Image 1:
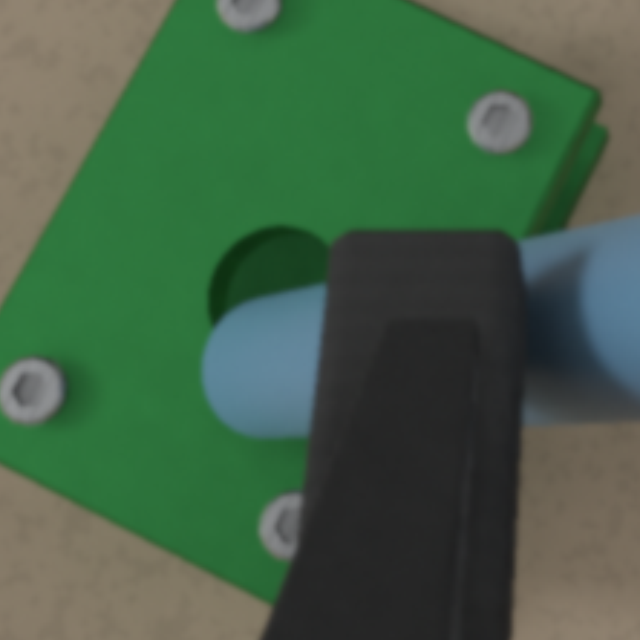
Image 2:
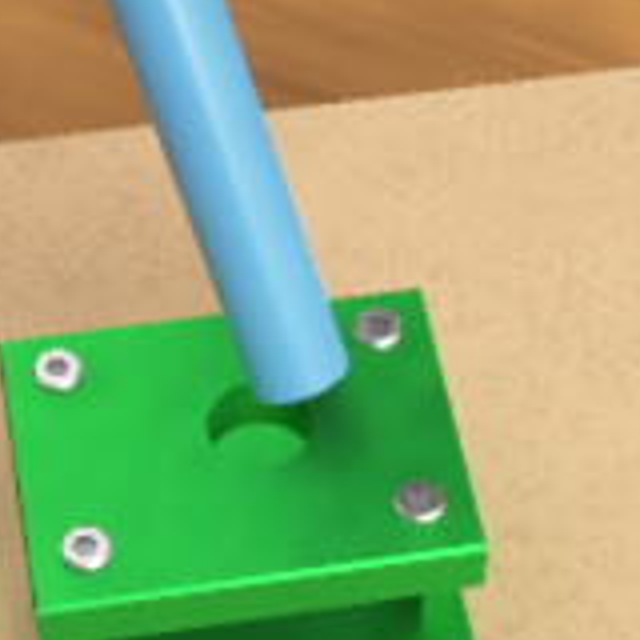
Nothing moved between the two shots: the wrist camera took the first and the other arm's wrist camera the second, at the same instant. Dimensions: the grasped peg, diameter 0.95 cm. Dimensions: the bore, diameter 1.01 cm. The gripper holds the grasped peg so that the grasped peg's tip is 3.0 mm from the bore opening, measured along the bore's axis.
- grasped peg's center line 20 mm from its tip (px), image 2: [230, 183]
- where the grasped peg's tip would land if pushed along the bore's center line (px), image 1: [278, 368]
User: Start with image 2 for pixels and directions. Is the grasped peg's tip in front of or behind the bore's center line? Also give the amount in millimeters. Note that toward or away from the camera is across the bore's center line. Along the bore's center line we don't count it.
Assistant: 3.1 mm behind
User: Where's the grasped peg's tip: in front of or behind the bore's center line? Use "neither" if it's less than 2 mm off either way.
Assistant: behind
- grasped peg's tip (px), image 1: [269, 366]
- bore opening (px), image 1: [277, 295]
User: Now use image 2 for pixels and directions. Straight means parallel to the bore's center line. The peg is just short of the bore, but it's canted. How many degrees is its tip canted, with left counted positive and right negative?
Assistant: -17°
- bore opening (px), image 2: [259, 423]
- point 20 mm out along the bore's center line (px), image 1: [214, 272]
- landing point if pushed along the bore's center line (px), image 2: [300, 397]
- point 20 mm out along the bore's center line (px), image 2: [254, 282]
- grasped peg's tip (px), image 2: [300, 377]
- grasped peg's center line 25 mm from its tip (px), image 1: [413, 347]
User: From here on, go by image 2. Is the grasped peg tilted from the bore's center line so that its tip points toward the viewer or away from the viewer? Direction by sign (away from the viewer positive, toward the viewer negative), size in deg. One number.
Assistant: -26
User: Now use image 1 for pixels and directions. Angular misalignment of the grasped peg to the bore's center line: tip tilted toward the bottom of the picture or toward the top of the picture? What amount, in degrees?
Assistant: 1° down
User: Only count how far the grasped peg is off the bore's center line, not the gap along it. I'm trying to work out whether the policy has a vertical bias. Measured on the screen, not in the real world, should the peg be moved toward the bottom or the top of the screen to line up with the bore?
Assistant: Top
